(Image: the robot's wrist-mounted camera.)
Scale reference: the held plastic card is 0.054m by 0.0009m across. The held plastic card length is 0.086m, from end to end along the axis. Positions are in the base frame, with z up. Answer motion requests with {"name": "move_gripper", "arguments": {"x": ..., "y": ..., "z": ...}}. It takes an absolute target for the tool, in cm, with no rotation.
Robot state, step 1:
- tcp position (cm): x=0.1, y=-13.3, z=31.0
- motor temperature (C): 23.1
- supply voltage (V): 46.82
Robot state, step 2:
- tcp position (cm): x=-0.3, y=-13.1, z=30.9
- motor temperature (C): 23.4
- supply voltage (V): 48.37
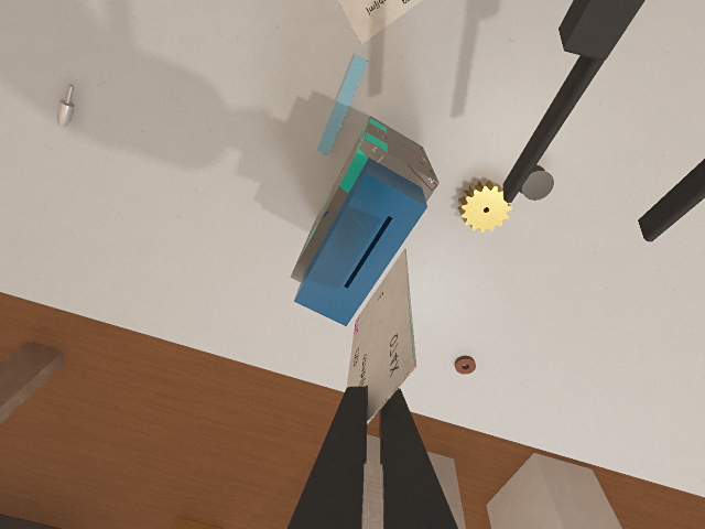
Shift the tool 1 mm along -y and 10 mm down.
{"name": "move_gripper", "arguments": {"x": -0.3, "y": -13.2, "z": 29.9}}
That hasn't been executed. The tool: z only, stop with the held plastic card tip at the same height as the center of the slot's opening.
{"name": "move_gripper", "arguments": {"x": -0.3, "y": -13.1, "z": 27.9}}
